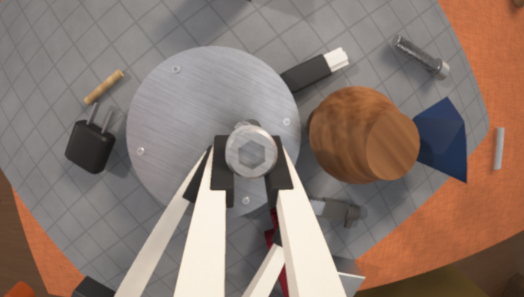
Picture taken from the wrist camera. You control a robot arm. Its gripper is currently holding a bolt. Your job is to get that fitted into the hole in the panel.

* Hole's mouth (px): (251, 129)
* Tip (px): (243, 131)
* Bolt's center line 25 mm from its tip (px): (246, 139)

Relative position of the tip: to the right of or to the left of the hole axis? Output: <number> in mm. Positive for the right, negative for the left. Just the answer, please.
-5

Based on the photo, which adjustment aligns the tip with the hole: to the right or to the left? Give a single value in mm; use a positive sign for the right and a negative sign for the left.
5
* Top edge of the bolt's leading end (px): (243, 121)

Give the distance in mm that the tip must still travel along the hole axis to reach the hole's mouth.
Can't tell exactly from nearly end-on: roughly 1 to 16 mm. A side view would settle it.
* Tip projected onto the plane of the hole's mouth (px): (242, 128)
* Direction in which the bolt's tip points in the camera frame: [0.00, -0.22, 0.98]

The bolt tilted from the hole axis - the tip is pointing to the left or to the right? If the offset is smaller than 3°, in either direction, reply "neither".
neither
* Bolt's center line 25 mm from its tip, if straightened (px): (246, 138)
